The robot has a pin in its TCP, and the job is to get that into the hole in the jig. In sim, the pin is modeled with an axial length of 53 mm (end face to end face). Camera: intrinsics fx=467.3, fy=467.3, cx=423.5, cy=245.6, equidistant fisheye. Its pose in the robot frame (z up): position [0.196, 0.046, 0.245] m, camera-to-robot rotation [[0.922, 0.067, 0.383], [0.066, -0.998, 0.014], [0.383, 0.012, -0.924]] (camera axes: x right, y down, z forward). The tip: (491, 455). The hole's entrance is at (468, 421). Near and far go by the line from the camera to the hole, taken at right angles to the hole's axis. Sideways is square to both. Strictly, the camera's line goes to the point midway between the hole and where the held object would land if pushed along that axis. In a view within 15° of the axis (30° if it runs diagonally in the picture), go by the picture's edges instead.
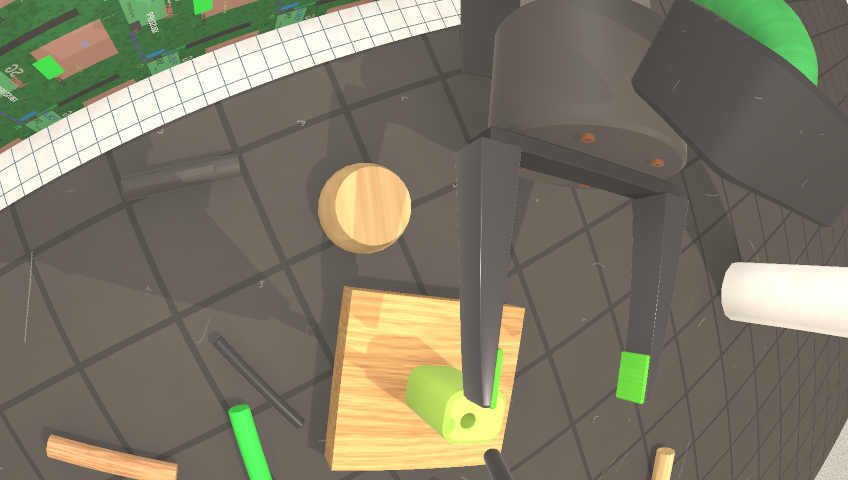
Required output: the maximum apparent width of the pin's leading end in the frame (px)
14
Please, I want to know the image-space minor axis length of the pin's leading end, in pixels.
12
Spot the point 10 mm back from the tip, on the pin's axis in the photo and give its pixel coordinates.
(497, 467)
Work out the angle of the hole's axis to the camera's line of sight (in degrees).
35.4
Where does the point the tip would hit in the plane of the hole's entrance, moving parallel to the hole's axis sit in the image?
(469, 438)
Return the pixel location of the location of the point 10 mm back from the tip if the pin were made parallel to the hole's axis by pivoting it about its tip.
(507, 466)
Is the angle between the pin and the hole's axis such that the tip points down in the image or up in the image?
up
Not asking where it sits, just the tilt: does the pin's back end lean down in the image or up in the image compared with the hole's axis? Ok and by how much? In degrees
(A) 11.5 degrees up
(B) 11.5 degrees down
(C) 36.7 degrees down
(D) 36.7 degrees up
B
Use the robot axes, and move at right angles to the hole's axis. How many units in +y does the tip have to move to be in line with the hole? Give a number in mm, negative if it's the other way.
7
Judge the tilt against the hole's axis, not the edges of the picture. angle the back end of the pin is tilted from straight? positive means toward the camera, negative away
+16.7°
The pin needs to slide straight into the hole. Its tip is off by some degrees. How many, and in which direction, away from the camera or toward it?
16.7 degrees, away from the camera.
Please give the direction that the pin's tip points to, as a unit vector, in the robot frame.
[0.34, -0.02, -0.94]
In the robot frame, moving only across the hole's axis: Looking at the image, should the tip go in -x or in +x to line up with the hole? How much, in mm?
1 mm -x
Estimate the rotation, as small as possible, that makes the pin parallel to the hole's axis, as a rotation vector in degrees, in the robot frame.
[1, 20, 0]
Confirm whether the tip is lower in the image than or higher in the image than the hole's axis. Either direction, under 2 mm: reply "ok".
lower
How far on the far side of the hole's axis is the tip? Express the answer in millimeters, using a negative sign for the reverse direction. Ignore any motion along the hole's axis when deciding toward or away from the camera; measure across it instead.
5
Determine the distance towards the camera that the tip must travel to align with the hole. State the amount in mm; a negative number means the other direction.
5
